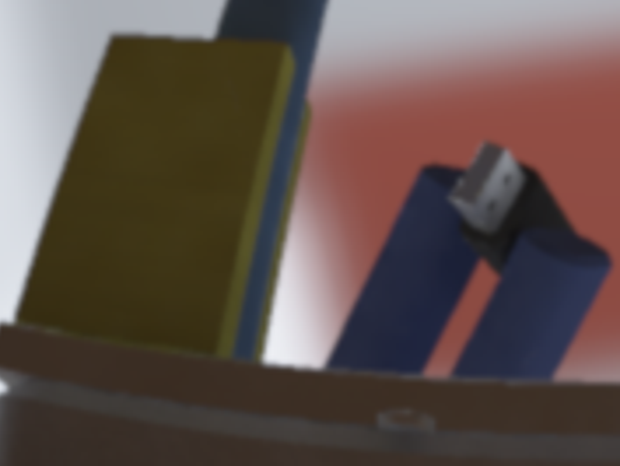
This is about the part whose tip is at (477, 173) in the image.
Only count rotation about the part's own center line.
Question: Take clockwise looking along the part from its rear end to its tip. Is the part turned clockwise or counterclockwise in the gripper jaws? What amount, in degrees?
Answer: Clockwise, 9°

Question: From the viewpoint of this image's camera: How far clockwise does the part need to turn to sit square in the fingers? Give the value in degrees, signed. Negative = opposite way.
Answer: 9

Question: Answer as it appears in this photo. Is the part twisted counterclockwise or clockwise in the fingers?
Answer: Counterclockwise

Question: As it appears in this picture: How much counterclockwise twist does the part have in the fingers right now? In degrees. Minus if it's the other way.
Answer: 9
